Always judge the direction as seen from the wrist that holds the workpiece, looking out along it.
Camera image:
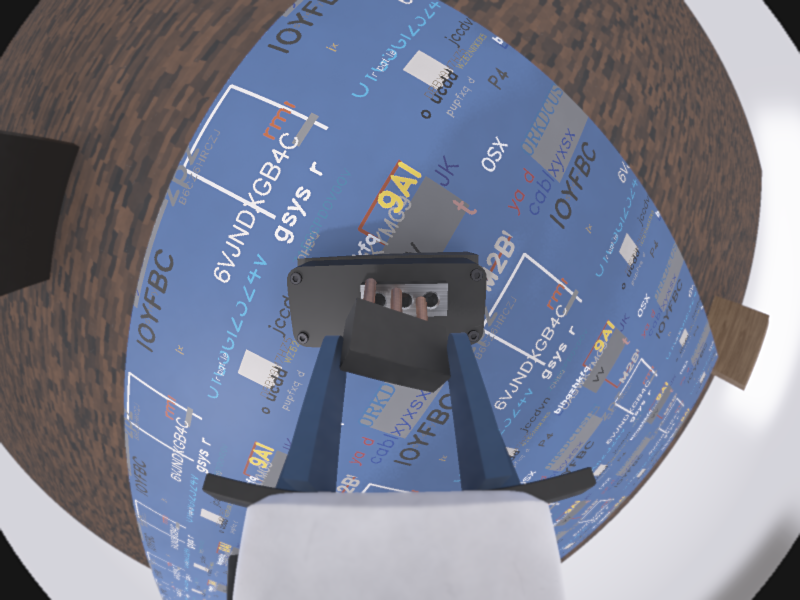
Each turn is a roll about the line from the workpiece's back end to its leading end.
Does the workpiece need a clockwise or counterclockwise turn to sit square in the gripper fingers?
Counterclockwise

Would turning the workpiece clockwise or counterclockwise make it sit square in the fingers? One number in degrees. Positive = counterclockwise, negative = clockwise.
26
